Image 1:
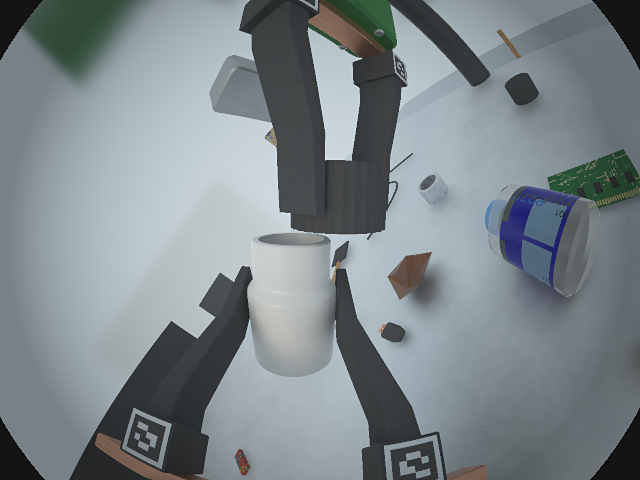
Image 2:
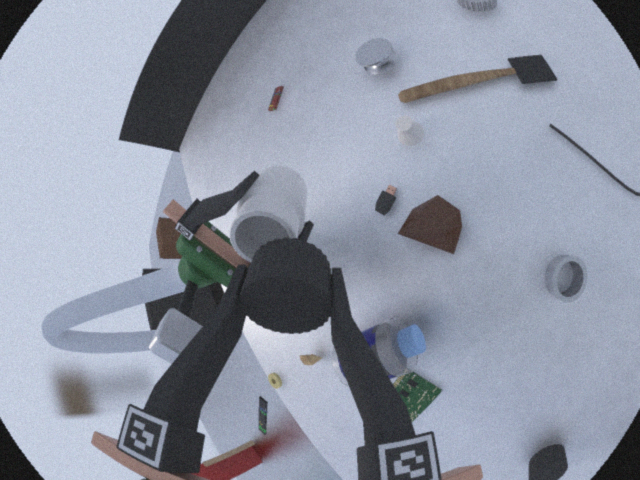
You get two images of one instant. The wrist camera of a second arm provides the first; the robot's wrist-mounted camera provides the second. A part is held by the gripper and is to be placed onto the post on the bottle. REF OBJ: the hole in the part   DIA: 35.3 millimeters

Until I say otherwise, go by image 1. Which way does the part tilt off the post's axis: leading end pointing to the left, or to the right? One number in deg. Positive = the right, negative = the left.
1
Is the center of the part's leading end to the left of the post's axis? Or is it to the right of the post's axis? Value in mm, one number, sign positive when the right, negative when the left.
19
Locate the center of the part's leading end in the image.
[337, 226]
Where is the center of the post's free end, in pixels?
[290, 238]
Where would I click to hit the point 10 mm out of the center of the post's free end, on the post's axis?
[290, 214]
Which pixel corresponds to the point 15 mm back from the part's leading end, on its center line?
[338, 190]
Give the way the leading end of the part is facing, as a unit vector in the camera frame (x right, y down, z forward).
[-0.01, 0.98, 0.19]
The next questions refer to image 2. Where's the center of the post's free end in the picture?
[261, 240]
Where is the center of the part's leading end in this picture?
[290, 270]
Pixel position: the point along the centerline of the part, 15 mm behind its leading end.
[287, 293]
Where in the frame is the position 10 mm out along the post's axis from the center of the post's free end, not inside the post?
[257, 253]
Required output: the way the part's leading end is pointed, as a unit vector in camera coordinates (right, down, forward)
[0.01, -0.57, 0.82]
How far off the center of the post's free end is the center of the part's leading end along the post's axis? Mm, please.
5 mm
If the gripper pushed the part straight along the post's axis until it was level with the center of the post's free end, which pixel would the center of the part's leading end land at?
[291, 263]
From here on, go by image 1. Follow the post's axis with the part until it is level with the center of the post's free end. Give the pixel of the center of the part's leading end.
[337, 238]
